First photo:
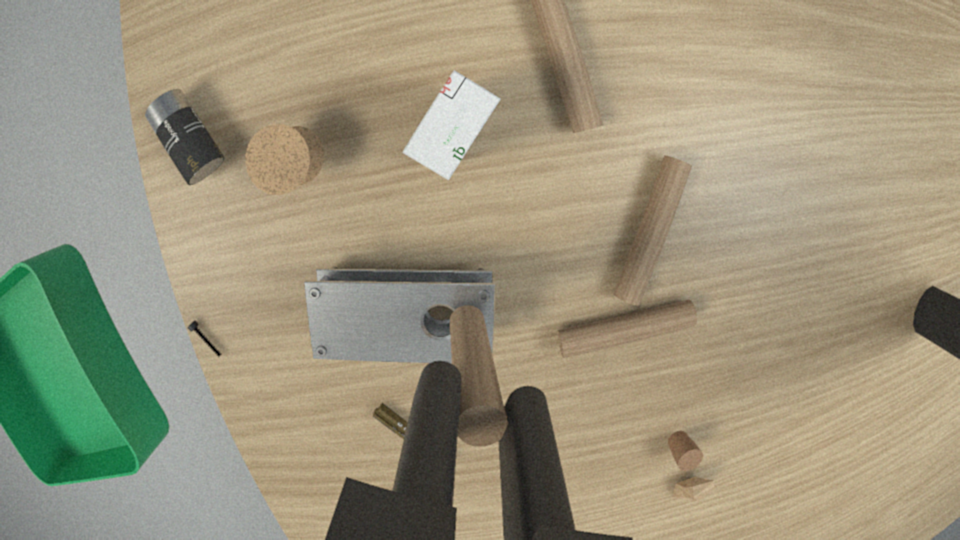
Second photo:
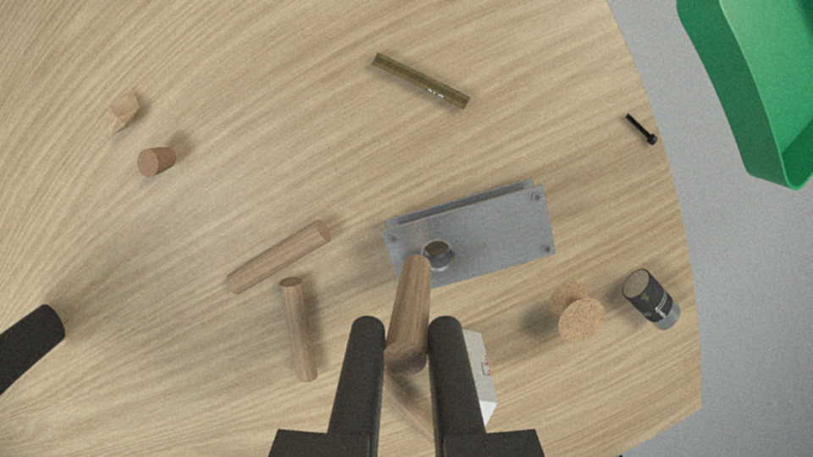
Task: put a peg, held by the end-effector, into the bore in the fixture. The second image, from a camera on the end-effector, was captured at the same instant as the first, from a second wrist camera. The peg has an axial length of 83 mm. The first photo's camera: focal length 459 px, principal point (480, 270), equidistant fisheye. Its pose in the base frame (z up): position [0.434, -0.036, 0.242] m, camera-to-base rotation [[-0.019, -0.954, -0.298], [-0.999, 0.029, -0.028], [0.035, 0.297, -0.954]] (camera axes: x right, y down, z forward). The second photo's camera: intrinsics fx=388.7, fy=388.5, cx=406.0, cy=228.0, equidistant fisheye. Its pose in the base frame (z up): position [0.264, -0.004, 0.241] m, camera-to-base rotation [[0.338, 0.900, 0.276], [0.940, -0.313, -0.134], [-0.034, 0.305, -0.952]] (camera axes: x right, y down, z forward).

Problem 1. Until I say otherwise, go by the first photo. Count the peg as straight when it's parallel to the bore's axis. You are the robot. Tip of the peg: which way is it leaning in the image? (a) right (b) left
b
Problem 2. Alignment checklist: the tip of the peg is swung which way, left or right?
left
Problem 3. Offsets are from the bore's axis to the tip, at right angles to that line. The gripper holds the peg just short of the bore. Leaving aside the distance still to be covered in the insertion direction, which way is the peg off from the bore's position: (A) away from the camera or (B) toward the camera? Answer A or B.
B
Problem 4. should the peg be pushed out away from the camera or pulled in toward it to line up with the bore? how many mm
pushed out away from the camera, 2.9 mm
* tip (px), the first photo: (467, 321)
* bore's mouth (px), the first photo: (440, 322)
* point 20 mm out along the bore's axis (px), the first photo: (438, 340)
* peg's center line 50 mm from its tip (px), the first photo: (474, 374)
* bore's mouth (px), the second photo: (437, 255)
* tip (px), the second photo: (416, 267)
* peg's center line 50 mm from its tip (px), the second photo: (410, 313)
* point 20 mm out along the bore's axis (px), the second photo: (439, 269)
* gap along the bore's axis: 3.8 mm
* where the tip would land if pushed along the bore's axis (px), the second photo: (416, 265)
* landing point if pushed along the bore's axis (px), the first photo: (467, 318)
